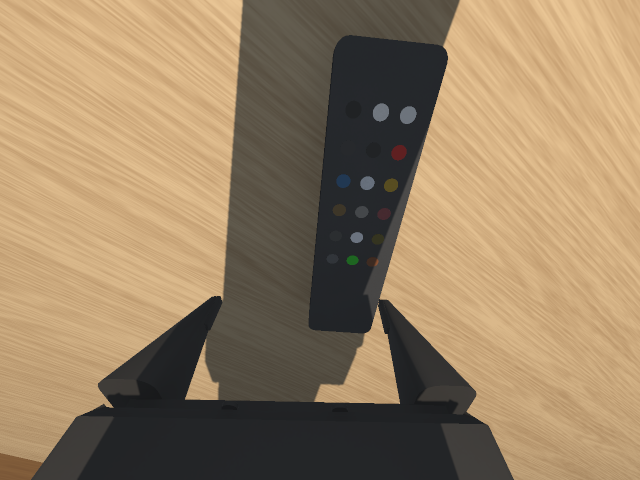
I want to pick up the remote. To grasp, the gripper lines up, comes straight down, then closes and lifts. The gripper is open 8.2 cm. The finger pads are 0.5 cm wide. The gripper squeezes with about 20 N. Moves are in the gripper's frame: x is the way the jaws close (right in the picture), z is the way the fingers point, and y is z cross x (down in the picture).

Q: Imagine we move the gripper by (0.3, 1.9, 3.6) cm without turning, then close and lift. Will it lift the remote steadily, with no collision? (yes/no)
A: no

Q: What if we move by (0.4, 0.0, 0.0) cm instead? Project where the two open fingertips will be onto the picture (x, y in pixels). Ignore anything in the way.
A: (229, 299) and (386, 302)

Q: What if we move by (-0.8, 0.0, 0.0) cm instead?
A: (206, 298) and (362, 301)

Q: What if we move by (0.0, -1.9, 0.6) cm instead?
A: (218, 263) and (381, 266)

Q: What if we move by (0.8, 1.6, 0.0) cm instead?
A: (241, 320) and (388, 323)

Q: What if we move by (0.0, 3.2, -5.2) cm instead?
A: (195, 442) and (390, 446)

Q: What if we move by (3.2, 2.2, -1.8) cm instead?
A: (280, 357) and (441, 360)

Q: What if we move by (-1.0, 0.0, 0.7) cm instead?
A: (207, 288) and (357, 291)
